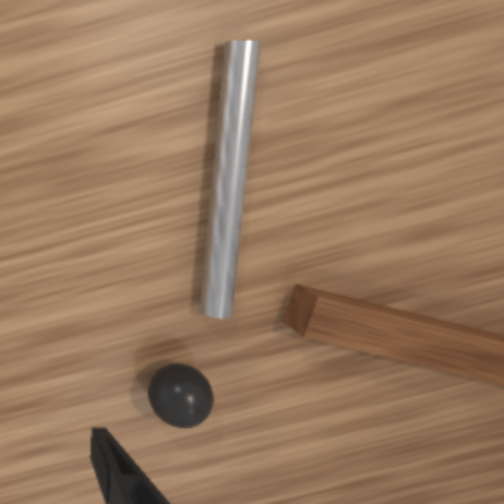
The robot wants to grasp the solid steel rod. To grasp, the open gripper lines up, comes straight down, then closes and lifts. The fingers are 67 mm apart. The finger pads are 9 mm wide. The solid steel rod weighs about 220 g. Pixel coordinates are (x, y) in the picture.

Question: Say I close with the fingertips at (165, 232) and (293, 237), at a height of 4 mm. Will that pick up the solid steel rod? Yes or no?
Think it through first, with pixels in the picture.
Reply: Way in: clear.
The fingers overlap it by 12 mm from their tips.
Width at the pads: 16 mm
Once gripped, the pads press on it head-on.
Weight: about 220 g
Center of mass: (228, 182), 28 mm horizontally from the middle of where it's gripped
The pads can hold that.
Answer: Yes
